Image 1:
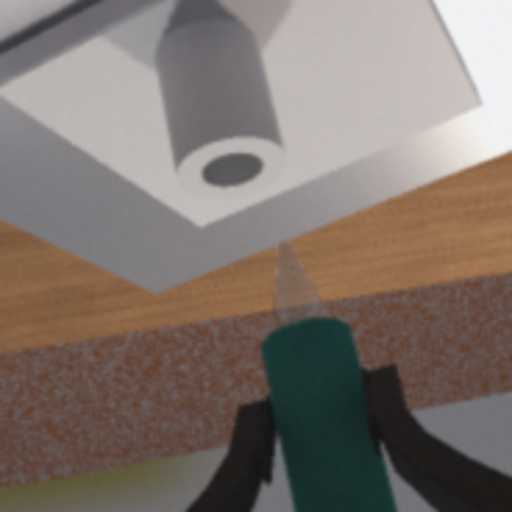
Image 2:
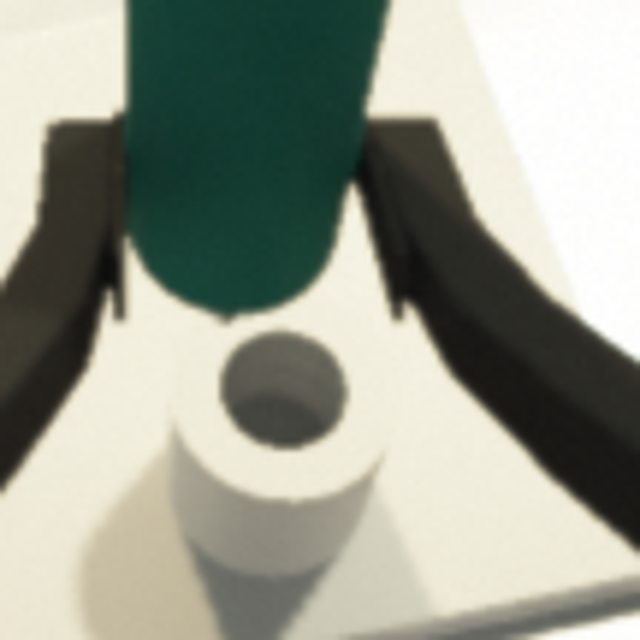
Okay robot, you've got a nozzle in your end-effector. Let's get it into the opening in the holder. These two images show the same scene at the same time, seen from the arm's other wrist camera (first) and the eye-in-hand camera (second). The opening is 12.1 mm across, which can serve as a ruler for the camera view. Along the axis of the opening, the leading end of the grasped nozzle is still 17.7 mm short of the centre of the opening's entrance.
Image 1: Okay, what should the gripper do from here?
Move the nozzle 6 mm left and 1 mm away from the camera. Then push it straight in.

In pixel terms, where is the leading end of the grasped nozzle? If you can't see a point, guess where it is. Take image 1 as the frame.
[283, 243]

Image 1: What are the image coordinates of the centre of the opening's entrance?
[232, 170]

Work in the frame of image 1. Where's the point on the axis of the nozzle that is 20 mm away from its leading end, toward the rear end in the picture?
[307, 345]

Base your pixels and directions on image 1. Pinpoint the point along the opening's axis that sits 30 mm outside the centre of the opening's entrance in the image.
[263, 314]

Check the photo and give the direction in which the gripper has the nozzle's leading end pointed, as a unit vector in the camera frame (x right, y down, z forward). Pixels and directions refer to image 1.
[-0.22, -0.90, 0.38]

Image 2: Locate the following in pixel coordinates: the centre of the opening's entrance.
[283, 389]

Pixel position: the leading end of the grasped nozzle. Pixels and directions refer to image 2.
[223, 313]

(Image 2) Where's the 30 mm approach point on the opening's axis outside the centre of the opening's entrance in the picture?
[309, 257]

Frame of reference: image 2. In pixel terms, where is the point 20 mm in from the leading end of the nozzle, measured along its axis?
[233, 212]

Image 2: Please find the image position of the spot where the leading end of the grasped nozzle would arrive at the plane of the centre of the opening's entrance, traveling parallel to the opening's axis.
[215, 385]

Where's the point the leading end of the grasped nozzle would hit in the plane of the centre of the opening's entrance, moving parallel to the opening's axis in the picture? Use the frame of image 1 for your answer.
[264, 161]

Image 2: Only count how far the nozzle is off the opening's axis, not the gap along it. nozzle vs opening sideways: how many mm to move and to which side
6 mm, right

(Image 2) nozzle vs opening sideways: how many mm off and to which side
6 mm, left
